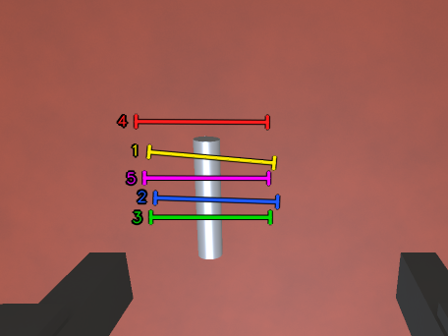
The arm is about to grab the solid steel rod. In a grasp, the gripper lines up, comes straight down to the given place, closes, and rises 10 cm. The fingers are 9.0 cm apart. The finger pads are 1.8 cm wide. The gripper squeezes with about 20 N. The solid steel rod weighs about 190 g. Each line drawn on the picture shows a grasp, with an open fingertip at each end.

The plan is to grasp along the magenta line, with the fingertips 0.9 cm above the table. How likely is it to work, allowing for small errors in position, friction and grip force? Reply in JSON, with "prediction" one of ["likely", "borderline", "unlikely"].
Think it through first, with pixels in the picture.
Open fingertips: [144, 177] and [268, 178]
Way in: clear.
The fingers overlap it by 1.0 cm from their tips.
Width at the pads: 1.8 cm
Once gripped, the pads press on it head-on.
Weight: about 190 g
Center of mass: [208, 199], 1.6 cm horizontally from the middle of where it's gripped
The pads can hold that.
Answer: {"prediction": "likely"}
